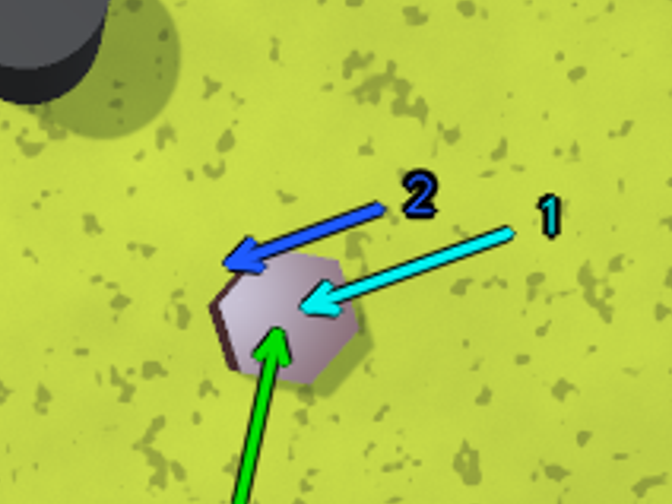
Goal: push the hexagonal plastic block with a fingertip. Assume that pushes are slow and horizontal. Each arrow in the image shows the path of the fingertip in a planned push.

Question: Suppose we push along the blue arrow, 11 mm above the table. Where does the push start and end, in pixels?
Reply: From (378, 208) to (231, 263)

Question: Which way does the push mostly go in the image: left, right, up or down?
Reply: left

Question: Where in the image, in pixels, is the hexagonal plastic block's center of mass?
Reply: (281, 317)

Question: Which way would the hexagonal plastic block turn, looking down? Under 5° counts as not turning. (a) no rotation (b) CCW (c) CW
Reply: b
